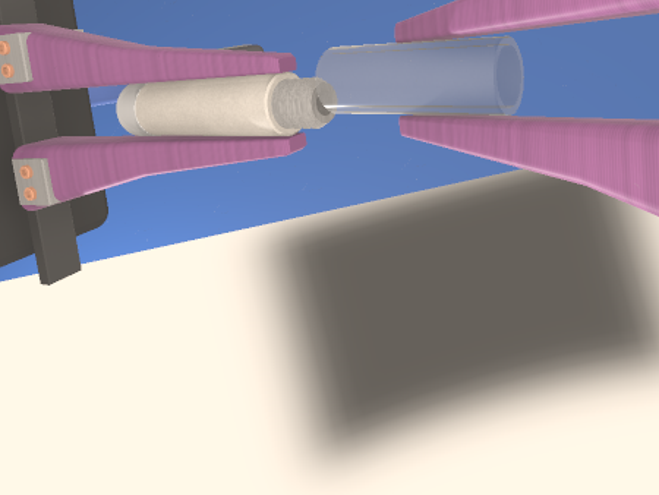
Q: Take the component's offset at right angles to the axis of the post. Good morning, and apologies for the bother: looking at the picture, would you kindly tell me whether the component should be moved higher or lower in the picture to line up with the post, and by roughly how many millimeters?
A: Lower, by 6.4 mm

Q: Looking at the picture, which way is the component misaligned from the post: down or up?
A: Up

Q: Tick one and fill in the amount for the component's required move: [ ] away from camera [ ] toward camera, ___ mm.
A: Toward camera, 2.0 mm

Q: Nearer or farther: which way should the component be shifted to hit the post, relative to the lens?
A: Nearer

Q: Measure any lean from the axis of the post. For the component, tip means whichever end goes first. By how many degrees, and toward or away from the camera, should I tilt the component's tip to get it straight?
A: 2 degrees, toward the camera.

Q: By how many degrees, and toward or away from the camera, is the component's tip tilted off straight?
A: 2 degrees, away from the camera.

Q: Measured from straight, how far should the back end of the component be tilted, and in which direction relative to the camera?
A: 2°, away from the camera
